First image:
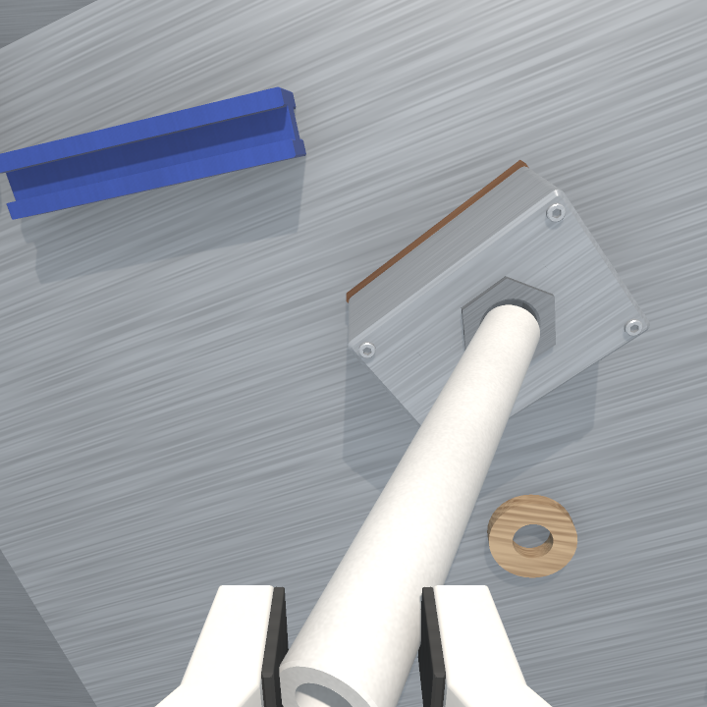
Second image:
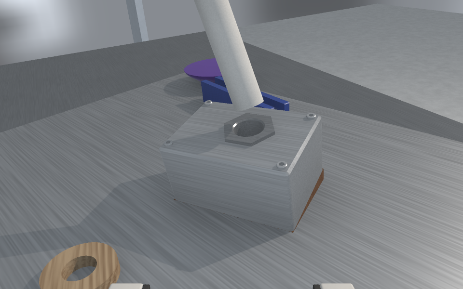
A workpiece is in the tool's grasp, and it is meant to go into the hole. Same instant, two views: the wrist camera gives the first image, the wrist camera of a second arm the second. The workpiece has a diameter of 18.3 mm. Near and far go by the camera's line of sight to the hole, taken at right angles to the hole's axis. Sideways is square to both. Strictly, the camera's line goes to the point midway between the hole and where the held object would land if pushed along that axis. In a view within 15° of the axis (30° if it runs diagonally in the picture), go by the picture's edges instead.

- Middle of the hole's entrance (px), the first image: (509, 327)
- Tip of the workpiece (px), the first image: (510, 331)
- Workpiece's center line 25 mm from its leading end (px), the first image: (492, 368)
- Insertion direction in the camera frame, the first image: [0.00, -0.43, 0.90]
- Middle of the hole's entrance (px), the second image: (248, 127)
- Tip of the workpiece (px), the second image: (249, 105)
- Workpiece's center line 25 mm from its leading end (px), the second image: (235, 66)
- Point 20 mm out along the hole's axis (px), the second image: (244, 98)
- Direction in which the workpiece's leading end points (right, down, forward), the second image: [0.35, 0.91, 0.23]
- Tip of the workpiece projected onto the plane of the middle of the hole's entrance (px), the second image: (251, 123)
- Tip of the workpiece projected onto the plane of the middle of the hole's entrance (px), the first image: (501, 316)

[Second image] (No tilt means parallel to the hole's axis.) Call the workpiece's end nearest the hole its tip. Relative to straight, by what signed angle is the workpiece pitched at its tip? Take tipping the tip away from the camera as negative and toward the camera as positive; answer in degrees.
+21°

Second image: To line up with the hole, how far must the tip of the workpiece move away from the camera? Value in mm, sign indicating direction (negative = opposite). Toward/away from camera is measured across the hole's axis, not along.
-4.2

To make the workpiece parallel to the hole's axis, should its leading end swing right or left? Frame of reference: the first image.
Left

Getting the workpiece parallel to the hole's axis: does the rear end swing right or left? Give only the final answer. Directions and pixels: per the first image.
Right
